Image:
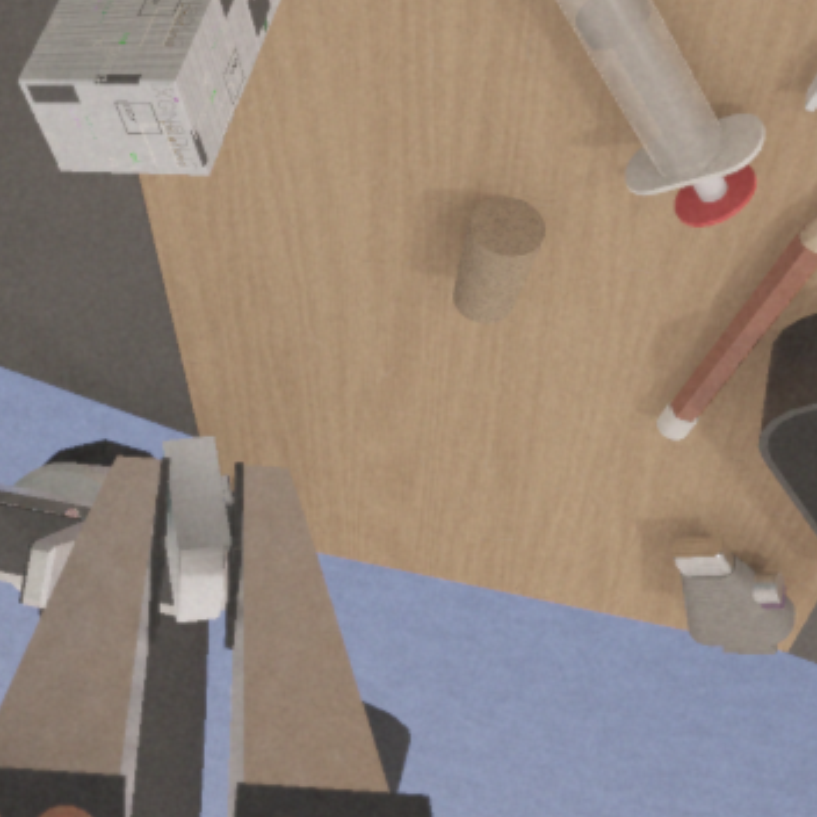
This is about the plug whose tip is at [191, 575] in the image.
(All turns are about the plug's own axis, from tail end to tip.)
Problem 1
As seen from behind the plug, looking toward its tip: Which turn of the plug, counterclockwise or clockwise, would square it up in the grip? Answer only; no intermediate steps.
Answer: clockwise
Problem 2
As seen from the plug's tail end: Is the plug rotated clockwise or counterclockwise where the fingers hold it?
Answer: counterclockwise
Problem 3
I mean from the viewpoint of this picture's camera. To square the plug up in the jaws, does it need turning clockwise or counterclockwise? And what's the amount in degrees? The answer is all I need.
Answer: clockwise, 11 degrees
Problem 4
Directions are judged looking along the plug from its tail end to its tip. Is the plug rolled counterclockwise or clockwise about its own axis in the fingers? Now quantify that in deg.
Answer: counterclockwise, 11 degrees
